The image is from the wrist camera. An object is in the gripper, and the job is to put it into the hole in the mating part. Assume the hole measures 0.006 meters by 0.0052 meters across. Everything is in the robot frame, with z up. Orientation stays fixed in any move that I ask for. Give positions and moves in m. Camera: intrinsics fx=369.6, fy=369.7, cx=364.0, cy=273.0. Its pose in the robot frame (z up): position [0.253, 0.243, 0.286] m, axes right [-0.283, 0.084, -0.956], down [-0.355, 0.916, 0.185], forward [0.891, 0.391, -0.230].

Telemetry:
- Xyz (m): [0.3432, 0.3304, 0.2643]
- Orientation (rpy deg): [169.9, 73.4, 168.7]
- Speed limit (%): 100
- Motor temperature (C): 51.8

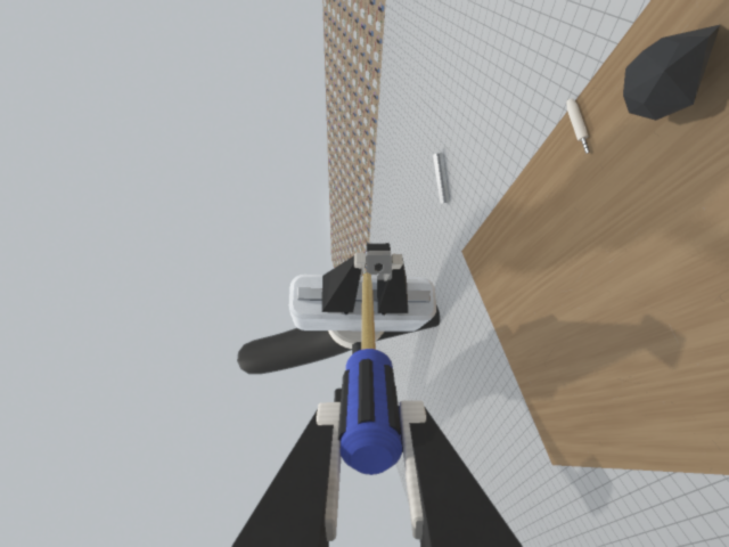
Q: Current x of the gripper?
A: 0.3432 m
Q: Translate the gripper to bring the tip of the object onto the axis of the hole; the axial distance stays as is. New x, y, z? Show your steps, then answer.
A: Now at [0.3432, 0.3304, 0.2643]
Move by [-0.0020, 0.0064, -0.0066]
x: 0.3432 - 0.0020 = 0.3412
y: 0.3304 + 0.0064 = 0.3368
z: 0.2643 - 0.0066 = 0.2577
=> [0.3412, 0.3368, 0.2577]
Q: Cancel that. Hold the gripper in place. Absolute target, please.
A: [0.3432, 0.3304, 0.2643]
